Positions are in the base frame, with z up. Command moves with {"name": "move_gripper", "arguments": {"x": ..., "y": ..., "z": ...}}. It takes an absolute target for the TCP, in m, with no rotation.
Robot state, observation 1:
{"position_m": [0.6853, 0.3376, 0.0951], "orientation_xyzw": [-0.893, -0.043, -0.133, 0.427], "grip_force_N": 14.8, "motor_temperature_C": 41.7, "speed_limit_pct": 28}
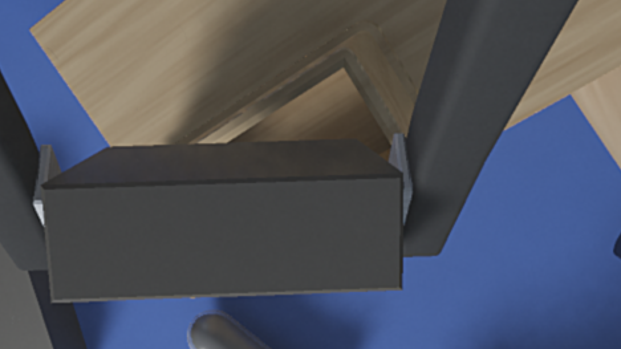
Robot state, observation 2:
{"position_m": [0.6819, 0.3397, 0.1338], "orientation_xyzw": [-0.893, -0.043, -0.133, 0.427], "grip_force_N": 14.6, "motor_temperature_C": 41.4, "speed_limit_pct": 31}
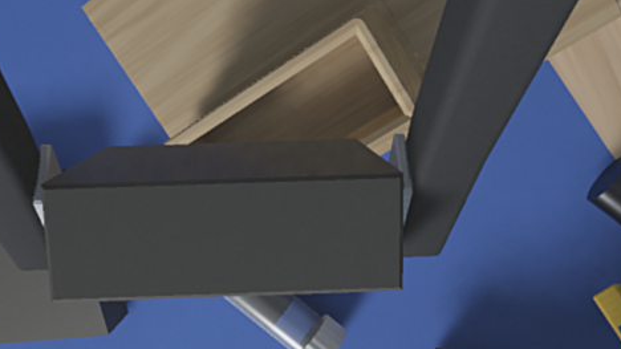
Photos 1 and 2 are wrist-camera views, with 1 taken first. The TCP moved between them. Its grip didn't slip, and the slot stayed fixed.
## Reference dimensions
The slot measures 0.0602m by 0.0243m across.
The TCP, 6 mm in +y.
{"name": "move_gripper", "arguments": {"x": 0.6819, "y": 0.3457, "z": 0.1338}}
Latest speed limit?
31%
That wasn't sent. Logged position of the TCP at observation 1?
[0.6853, 0.3376, 0.0951]
